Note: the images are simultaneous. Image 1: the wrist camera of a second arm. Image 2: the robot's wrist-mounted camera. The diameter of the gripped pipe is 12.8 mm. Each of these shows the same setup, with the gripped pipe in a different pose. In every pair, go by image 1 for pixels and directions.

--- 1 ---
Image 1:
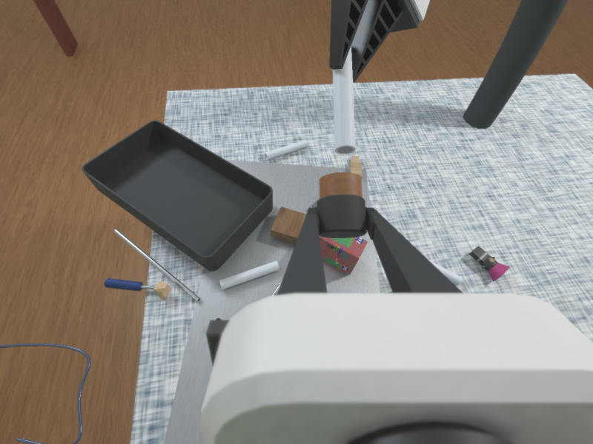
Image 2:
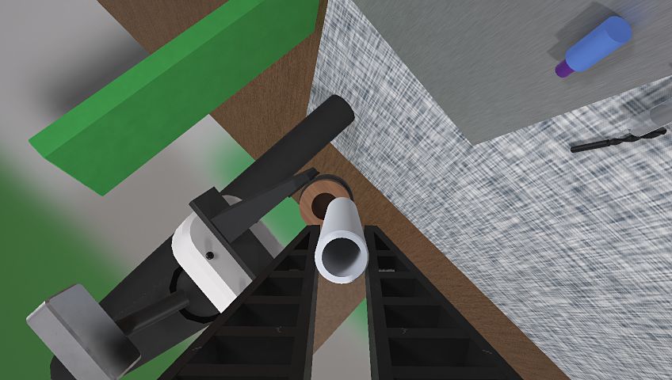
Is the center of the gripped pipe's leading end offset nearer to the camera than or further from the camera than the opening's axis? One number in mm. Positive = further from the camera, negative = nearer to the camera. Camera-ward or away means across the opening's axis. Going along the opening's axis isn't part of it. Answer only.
7.0
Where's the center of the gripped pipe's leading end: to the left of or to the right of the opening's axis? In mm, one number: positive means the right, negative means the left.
3.7
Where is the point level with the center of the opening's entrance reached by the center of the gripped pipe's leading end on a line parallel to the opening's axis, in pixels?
[346, 183]
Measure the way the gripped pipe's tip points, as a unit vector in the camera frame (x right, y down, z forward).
[0.00, 0.98, -0.20]

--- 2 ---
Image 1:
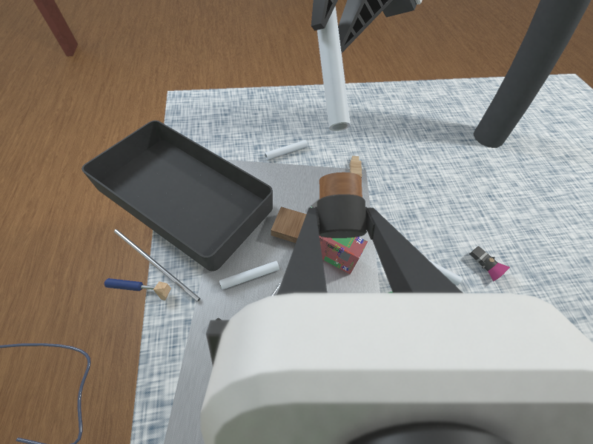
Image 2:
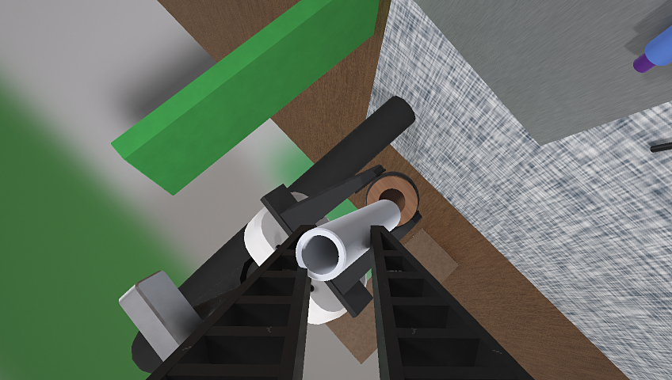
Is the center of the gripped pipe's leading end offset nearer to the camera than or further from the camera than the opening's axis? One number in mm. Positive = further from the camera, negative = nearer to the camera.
-3.0
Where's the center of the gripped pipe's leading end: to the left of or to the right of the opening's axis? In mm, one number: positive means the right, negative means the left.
0.7
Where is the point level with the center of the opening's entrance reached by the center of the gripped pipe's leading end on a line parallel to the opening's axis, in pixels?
[341, 178]
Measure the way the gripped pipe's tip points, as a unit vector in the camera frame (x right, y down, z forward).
[0.11, 0.99, -0.08]

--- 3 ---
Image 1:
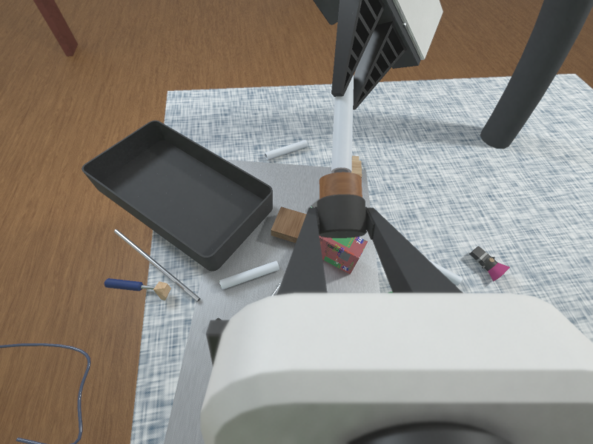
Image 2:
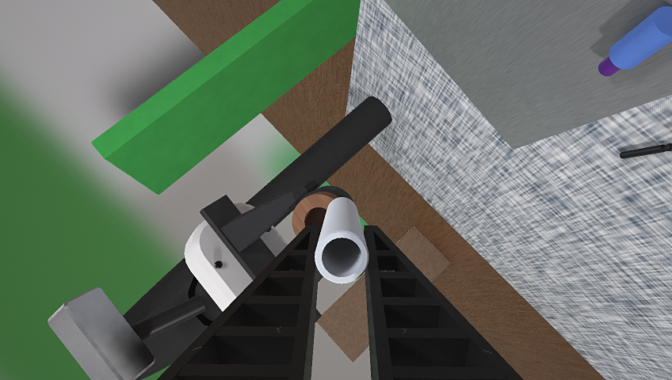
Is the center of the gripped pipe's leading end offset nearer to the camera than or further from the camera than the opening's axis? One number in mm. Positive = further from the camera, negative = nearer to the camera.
13.0
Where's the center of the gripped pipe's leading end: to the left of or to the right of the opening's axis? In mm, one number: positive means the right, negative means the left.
0.8
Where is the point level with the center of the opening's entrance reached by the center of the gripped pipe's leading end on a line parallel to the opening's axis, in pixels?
[341, 186]
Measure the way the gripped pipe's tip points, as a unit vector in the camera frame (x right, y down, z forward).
[-0.08, 0.95, -0.29]
